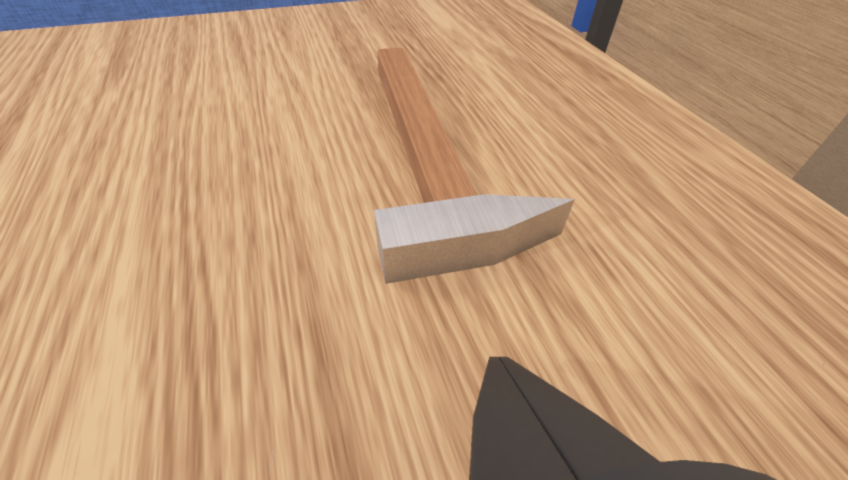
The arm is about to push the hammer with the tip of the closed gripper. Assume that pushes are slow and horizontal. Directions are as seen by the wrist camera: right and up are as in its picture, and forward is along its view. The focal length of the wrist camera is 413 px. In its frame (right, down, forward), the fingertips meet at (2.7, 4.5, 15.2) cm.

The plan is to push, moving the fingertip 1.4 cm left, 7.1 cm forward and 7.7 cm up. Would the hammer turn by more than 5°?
No.
